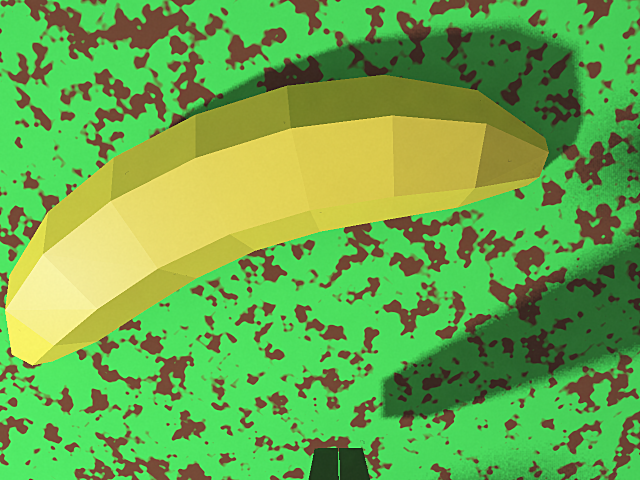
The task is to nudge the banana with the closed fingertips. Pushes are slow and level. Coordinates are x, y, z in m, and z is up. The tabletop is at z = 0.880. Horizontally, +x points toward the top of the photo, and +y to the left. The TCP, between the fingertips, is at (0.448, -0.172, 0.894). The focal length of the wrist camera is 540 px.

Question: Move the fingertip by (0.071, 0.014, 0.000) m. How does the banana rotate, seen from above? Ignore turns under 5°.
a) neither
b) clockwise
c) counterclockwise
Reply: c
